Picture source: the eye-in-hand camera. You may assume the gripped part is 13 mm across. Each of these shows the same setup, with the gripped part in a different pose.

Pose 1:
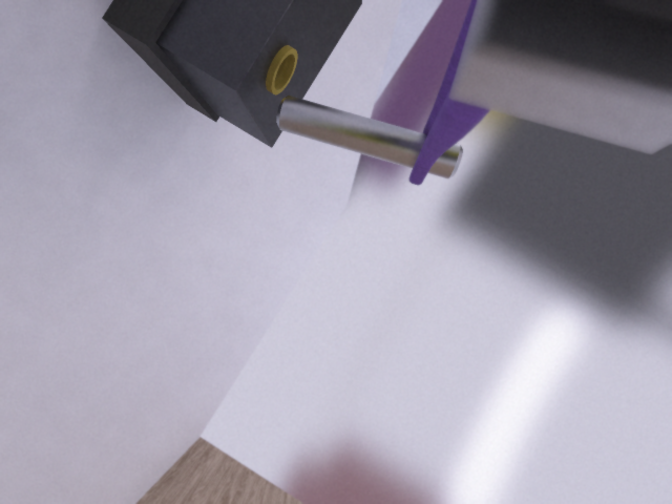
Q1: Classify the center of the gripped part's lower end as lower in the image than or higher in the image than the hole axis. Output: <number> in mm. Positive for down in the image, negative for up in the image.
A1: 13
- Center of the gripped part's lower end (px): (281,112)
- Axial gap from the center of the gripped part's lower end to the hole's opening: 7 mm

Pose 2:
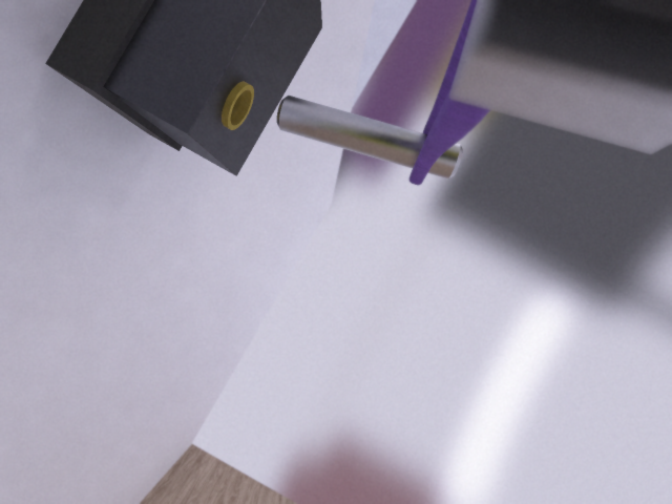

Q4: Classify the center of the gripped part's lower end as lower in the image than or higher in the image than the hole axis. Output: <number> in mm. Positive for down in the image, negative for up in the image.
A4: -6
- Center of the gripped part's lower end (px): (281,112)
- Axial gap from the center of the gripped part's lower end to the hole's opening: 14 mm

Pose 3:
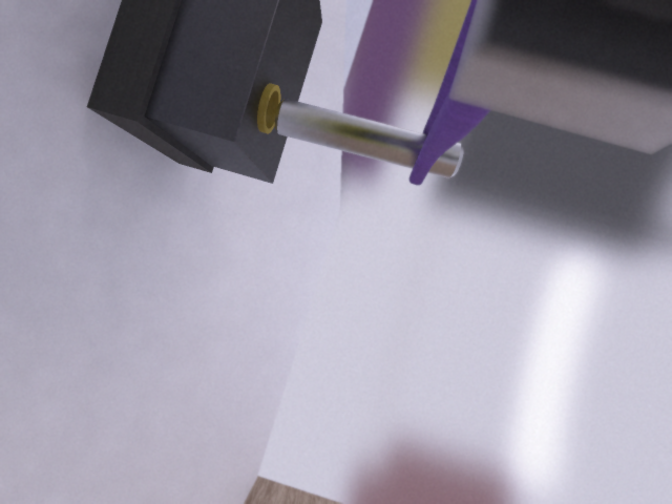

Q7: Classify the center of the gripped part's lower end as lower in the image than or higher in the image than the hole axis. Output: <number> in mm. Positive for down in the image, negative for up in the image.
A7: 1
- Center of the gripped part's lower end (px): (278,115)
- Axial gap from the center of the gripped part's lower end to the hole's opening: 4 mm

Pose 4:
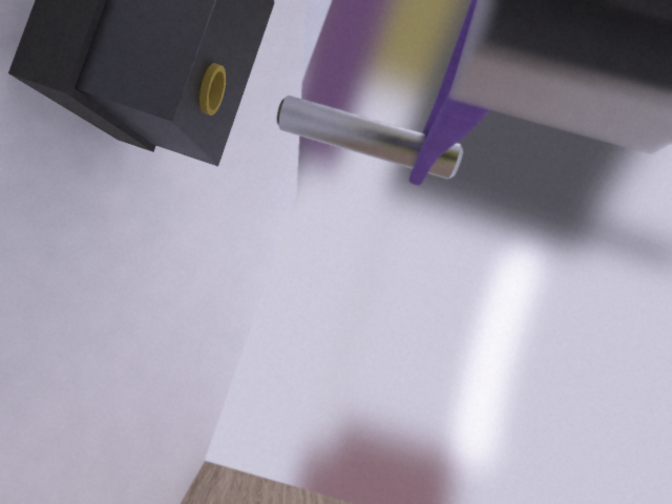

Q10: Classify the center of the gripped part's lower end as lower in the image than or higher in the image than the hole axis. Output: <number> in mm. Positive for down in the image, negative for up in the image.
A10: -1
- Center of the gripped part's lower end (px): (281,112)
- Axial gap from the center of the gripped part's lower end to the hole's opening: 25 mm

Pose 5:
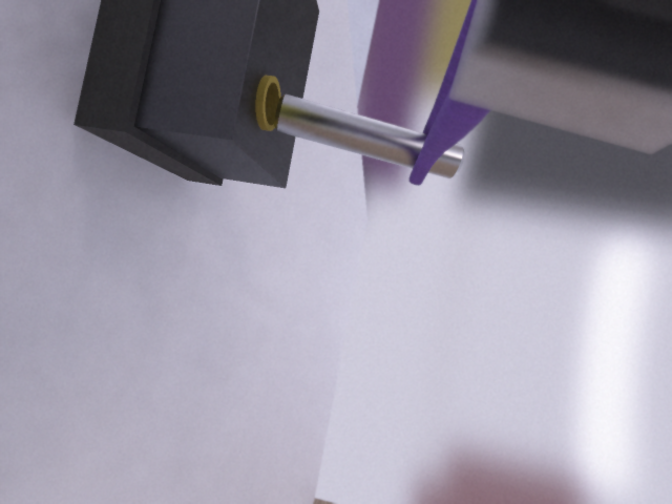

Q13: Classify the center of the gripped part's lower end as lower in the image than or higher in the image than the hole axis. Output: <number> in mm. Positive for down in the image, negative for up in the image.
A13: 2
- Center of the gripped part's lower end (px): (277,111)
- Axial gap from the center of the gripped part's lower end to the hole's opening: 1 mm

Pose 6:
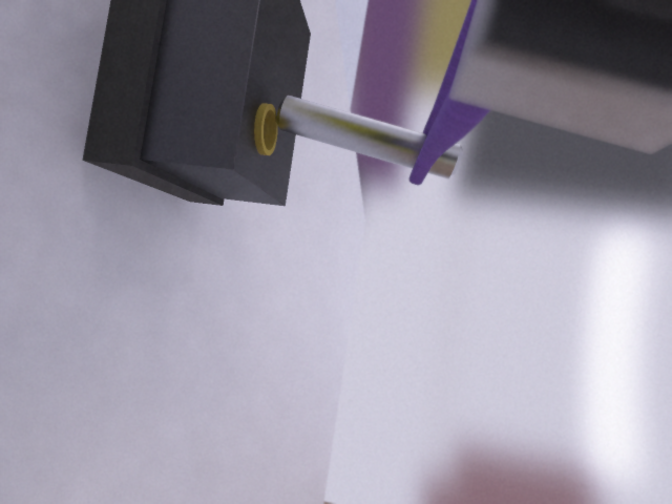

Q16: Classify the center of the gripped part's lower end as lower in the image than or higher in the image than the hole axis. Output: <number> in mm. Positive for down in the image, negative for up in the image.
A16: -7
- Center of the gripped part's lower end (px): (281,112)
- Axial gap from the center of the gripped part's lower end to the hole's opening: 1 mm
